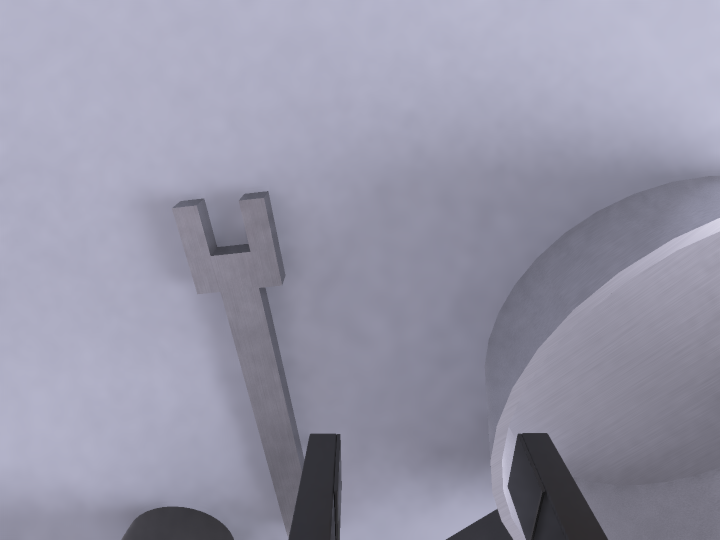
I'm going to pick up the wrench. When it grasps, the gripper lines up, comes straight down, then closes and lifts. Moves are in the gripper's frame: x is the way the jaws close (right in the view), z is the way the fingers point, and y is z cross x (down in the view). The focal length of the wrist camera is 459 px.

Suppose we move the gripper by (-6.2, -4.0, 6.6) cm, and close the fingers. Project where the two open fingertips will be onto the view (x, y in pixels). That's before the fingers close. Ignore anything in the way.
(155, 211) and (277, 211)

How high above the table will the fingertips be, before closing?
0.5 cm

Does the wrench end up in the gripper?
Yes

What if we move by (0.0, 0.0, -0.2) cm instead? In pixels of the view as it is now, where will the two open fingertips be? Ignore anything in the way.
(340, 469) and (515, 468)

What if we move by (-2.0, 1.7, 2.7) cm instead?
(280, 431) and (412, 430)
